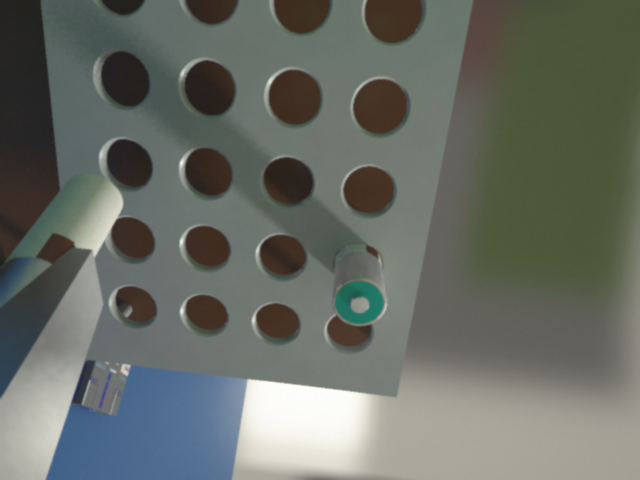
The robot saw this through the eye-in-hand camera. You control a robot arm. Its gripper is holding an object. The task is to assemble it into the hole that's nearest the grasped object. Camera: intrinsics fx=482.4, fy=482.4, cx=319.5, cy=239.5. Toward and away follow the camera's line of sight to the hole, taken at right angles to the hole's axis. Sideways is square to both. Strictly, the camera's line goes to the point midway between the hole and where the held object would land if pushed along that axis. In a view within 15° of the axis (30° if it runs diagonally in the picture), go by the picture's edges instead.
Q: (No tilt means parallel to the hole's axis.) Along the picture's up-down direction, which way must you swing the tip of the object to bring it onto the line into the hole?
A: Downward
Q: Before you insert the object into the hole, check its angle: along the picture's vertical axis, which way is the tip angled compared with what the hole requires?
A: Up
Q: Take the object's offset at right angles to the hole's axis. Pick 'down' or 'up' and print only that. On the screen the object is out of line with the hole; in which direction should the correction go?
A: up
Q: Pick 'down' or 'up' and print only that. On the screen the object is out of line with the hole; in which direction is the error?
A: down
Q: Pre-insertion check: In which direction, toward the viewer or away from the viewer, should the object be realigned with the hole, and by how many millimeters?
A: Toward the viewer, 2 mm
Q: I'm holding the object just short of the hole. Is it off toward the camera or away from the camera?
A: It's off away from the camera.
